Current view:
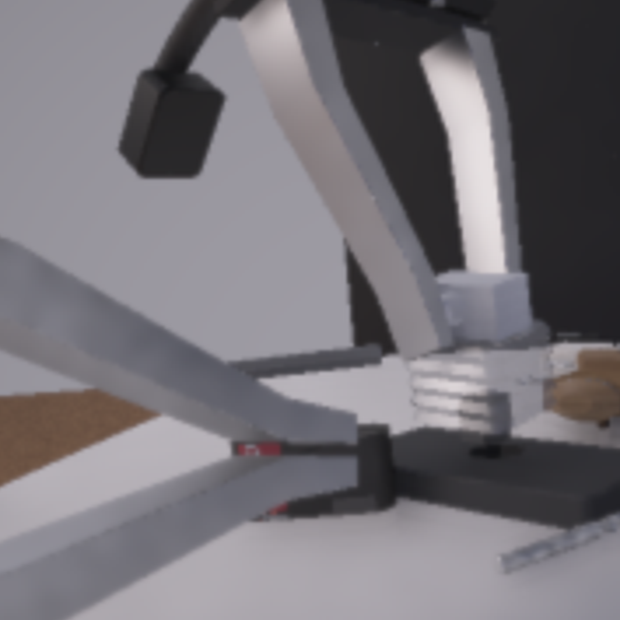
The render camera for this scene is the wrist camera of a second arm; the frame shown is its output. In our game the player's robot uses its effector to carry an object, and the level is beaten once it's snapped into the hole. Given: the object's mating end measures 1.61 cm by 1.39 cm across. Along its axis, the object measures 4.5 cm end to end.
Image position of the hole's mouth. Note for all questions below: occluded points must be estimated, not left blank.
(496, 451)
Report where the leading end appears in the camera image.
(487, 435)
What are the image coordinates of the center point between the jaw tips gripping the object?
(472, 346)
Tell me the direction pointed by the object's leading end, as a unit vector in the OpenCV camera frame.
[0.13, 0.93, 0.35]
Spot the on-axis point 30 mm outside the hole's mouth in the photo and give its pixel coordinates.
(490, 350)
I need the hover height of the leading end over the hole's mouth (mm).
6.9 mm
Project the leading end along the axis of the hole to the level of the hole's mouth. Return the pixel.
(489, 458)
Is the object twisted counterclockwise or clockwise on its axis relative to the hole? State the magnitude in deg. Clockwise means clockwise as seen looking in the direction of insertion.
Hard to tell from this view: somewhere between 24° clockwise and 5° counterclockwise. I'd look again from closer, or from another side.
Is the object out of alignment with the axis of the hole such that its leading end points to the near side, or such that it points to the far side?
Far side
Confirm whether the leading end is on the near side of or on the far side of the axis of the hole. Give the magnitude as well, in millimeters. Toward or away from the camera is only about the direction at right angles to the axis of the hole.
Can't tell exactly from this view: somewhere between 14.0 mm to the near side and 5.0 mm to the far side. I'd look again from closer, or from another side.
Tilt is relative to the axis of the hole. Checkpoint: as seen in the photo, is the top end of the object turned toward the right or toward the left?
left
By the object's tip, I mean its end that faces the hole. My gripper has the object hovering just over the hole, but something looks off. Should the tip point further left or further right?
Further left.
